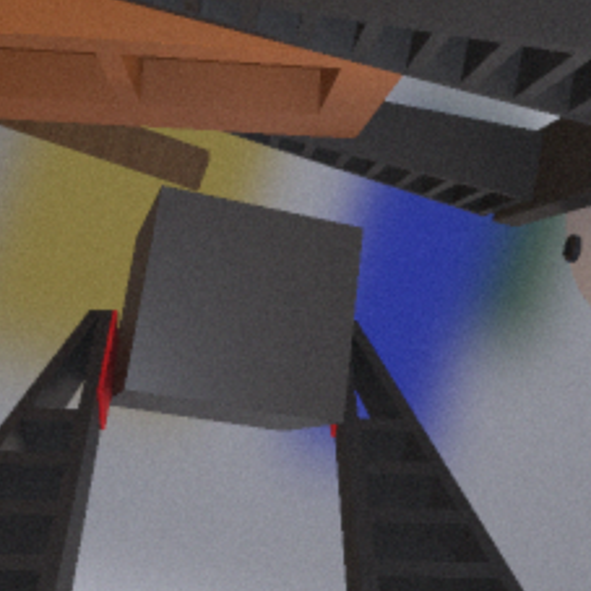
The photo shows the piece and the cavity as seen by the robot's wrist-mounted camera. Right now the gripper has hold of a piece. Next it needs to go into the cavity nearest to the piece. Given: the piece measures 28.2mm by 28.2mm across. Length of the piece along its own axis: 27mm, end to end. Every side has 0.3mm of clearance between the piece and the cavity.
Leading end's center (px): (241, 232)
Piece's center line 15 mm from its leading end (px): (226, 331)
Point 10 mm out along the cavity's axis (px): (227, 155)
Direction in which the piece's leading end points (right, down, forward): [0.12, -0.94, 0.31]
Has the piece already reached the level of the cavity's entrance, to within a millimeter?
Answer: No
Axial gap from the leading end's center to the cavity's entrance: 20.7 mm
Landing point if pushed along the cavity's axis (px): (248, 96)
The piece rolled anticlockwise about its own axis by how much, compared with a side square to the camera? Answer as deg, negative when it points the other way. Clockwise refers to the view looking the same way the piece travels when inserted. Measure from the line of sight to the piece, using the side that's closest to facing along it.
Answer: -10.9
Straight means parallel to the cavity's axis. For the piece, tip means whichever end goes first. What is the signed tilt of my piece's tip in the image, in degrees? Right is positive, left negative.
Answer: 5.7°
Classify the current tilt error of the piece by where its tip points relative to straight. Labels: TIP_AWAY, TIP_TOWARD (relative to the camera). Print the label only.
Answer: TIP_AWAY
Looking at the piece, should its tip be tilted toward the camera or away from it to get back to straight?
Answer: toward
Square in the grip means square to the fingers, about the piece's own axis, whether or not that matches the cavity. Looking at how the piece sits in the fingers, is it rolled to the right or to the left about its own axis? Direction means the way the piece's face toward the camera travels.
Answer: Right
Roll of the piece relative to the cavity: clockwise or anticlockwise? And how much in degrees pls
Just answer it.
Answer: 11.2 degrees clockwise
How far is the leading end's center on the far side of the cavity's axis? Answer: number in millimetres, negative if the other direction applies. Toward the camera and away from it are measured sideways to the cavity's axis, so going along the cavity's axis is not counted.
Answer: 4.2
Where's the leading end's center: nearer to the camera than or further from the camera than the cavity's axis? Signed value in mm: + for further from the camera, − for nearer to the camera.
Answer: 4.2
